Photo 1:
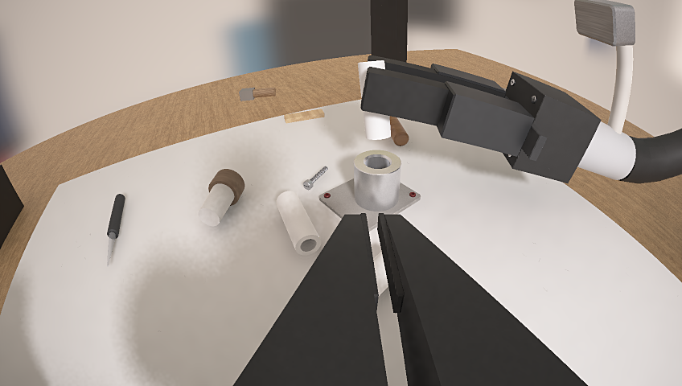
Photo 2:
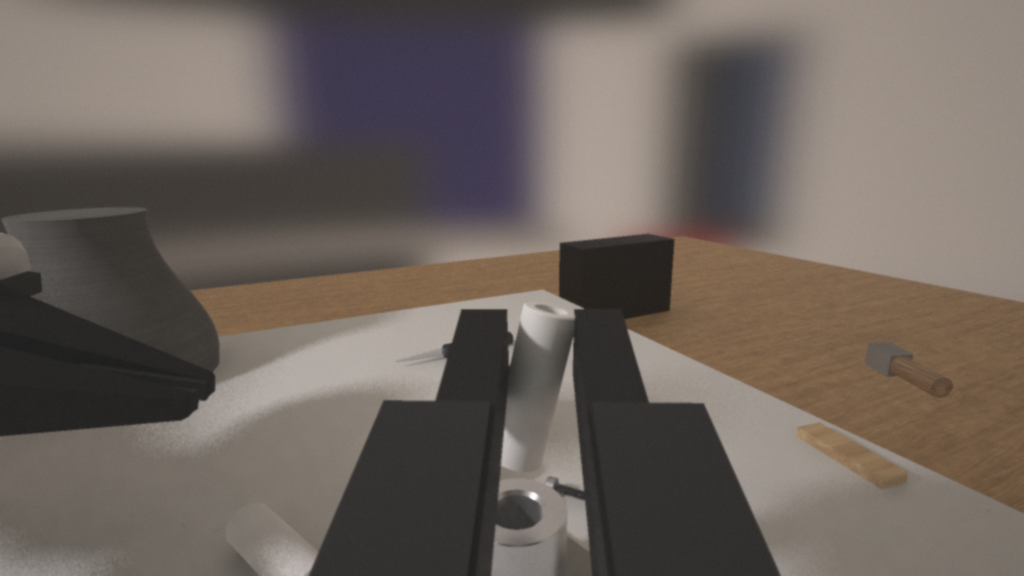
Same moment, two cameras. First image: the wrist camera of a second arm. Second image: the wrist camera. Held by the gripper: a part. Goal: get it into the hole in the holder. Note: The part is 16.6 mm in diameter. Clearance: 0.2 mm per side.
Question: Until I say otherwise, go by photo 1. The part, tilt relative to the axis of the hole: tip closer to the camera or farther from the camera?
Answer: closer

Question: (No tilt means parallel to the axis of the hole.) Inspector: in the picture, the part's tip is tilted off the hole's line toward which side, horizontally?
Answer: Right

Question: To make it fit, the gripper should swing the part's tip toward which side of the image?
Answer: Left
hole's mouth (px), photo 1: (377, 161)
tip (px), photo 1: (378, 136)
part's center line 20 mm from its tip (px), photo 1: (375, 106)
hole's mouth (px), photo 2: (516, 508)
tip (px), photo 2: (516, 457)
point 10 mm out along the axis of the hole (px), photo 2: (516, 481)
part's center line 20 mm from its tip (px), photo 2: (530, 398)
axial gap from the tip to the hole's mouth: 18.9 mm
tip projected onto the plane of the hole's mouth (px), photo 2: (516, 508)
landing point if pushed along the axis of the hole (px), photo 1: (377, 161)
